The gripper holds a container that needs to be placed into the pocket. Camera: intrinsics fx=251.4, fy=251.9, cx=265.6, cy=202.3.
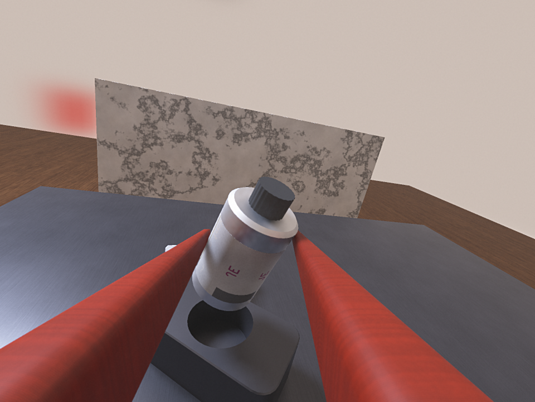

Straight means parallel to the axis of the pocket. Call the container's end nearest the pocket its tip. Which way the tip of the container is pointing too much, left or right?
It points too much to the left.
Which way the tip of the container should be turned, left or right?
It should be turned to the right.
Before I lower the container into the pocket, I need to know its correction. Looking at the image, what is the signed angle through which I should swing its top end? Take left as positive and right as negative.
14.8°
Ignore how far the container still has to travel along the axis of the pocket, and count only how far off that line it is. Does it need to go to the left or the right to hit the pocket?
right
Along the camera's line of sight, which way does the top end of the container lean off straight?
Toward the camera
